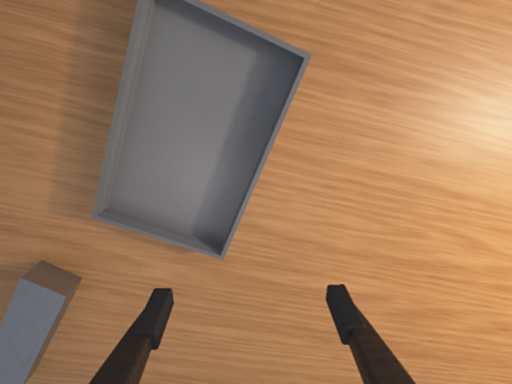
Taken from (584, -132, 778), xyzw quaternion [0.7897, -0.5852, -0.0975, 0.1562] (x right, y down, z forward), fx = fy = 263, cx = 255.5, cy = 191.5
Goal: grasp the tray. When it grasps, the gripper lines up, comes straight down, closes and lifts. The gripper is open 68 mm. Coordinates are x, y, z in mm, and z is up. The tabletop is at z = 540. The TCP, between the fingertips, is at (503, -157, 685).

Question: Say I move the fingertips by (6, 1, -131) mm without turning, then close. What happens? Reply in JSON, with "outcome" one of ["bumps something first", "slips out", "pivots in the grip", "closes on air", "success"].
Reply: {"outcome": "success"}
